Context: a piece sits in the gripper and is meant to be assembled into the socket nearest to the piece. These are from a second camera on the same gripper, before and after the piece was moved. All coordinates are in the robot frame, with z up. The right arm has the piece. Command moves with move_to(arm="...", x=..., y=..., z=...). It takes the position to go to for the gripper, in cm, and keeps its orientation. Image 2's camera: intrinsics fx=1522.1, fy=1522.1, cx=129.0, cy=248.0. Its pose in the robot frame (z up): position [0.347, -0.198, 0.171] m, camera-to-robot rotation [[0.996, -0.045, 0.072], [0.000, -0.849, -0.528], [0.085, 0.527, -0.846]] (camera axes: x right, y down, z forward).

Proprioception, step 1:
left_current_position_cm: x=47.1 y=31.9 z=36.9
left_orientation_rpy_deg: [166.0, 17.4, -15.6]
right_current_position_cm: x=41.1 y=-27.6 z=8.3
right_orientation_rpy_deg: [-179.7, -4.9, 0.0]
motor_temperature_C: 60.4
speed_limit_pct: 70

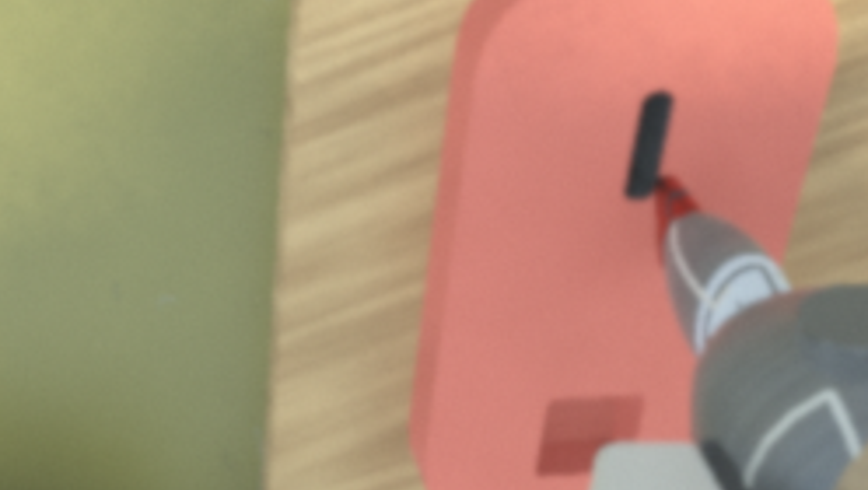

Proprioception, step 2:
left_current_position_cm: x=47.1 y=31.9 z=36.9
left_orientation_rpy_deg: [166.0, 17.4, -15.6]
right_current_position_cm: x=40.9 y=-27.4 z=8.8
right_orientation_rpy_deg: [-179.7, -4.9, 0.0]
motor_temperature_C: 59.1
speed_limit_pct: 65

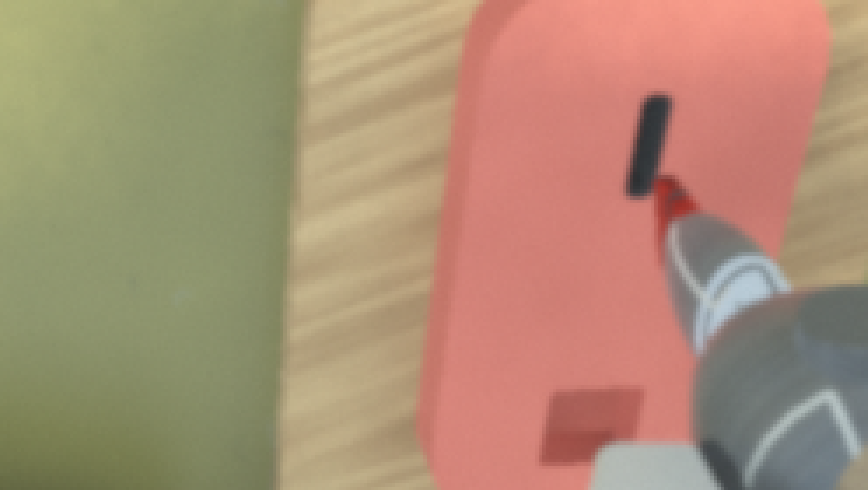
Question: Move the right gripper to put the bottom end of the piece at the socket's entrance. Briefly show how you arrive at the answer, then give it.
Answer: Now at x=40.9 y=-27.4 z=8.8
Move by x=0.0 y=0.5 z=-0.7
x: 40.9 + 0.0 = 40.9
y: -27.4 + 0.5 = -26.9
z: 8.8 - 0.7 = 8.1
So: move_to(arm="right", x=40.9, y=-26.9, z=8.1)
